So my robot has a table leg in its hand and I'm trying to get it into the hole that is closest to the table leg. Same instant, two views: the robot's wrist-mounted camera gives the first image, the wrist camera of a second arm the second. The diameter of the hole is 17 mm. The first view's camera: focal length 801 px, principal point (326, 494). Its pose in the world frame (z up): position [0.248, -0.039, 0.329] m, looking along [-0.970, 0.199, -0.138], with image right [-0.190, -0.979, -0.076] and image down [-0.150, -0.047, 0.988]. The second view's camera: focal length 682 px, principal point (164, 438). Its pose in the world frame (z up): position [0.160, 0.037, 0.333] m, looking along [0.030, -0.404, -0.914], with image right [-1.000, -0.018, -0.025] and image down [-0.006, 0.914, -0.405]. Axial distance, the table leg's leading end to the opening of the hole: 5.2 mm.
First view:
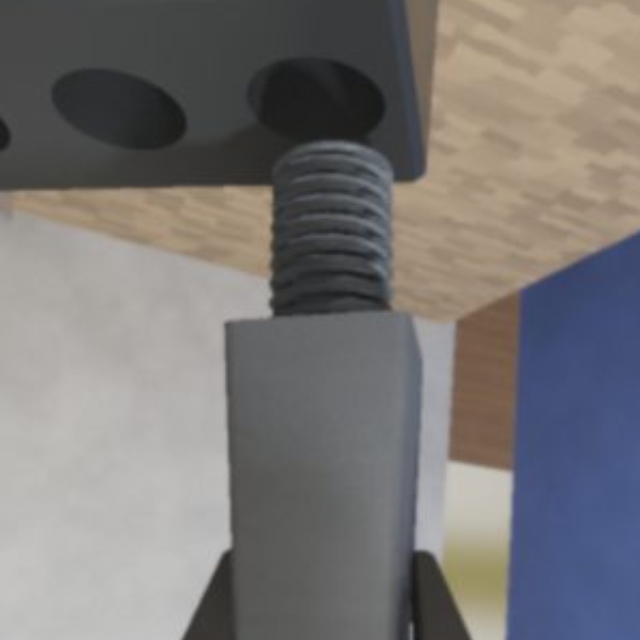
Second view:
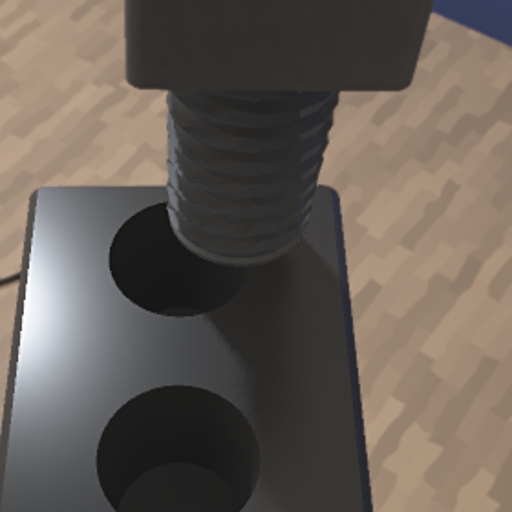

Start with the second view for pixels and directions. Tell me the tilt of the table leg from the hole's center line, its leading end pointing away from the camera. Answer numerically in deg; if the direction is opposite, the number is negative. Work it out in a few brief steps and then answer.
If it were straight, the table leg would be seen about 41° from end-on
It's seen about 46° from end-on
Its back end leans 46 - 41 = 5° away from the camera, so its leading end points toward the camera
Answer: -5

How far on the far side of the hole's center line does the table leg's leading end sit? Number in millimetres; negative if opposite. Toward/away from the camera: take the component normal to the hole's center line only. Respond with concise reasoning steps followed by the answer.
The second view: leading end at (237, 216), hole at (180, 256)
The first view: leading end at (332, 171), hole at (315, 104)
Let g be the gap along the axis, d the offset away from the second view's camera, and s the offset to the right in the second view
s ≈ 6.4 mm
In the second view it looks 4.2 mm out along the axis: 0.62 g + 0.78 d - 0.05 s = 4.2
In the first view it looks 7.6 mm out along the axis: 0.83 g - 0.12 d + 0.54 s = 7.6
Solving: g = 5.2 mm, d = 1.6 mm
Answer: 1.6
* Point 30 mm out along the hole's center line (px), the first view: (293, 339)
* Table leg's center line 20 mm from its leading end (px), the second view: (258, 42)
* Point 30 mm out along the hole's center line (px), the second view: (178, 10)
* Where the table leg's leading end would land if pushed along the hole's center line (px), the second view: (234, 246)
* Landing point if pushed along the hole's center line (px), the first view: (335, 134)

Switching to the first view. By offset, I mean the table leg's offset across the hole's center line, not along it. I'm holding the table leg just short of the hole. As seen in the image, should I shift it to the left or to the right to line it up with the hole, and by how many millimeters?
To the left, 2.9 mm

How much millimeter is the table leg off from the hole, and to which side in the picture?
2.9 mm to the right
